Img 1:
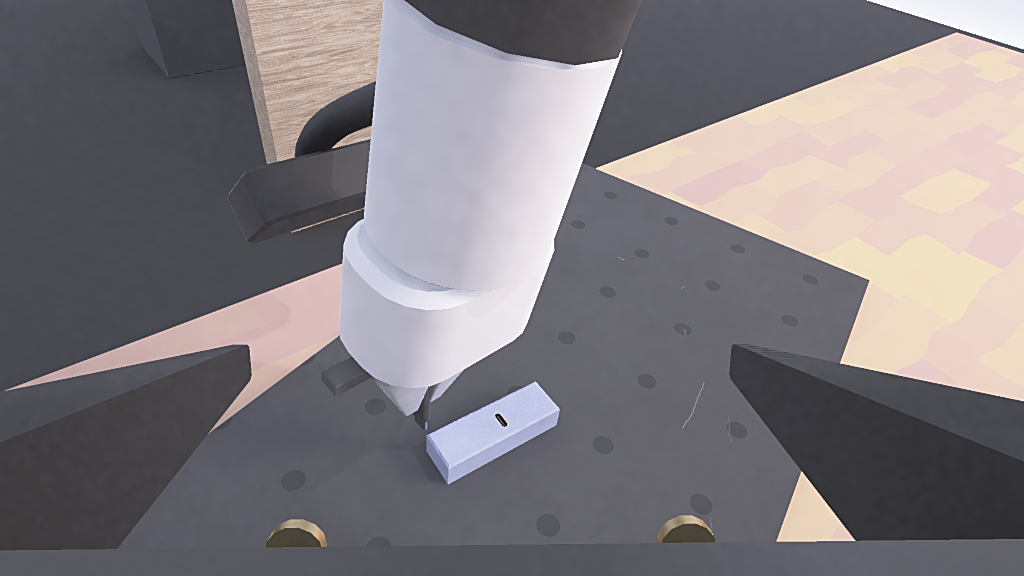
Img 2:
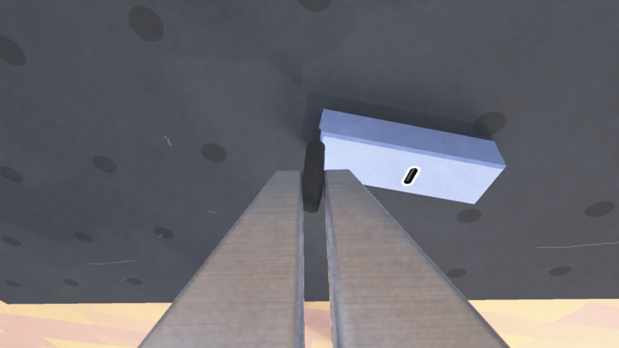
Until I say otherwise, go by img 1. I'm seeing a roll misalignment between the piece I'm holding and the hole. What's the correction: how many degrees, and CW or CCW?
10° CW

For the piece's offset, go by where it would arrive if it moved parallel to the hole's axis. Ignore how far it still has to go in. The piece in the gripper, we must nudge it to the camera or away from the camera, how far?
Away from the camera, 8.3 mm.

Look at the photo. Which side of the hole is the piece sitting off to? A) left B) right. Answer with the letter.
A
